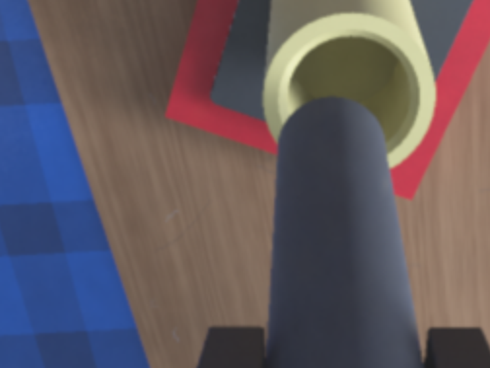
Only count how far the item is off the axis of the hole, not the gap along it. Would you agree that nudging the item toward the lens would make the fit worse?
No

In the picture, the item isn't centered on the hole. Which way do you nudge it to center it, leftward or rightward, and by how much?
Rightward, 4.8 mm

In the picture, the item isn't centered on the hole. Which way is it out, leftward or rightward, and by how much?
Leftward, 4.8 mm

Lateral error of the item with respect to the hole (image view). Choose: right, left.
Left
